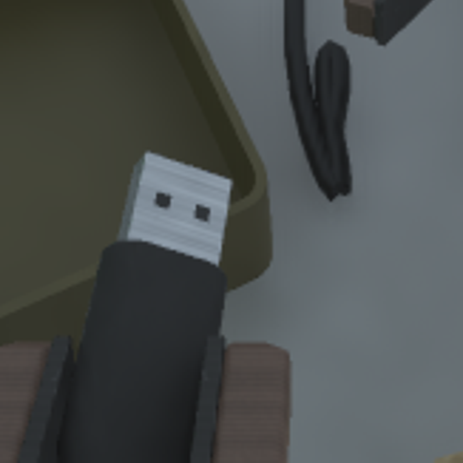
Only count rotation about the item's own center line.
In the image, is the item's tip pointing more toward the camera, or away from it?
Away
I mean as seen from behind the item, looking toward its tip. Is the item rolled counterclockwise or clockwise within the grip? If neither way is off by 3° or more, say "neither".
Clockwise
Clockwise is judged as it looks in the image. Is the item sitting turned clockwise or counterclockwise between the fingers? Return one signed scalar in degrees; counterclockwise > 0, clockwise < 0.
-29
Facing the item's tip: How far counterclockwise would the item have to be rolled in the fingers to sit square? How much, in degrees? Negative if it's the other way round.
-29
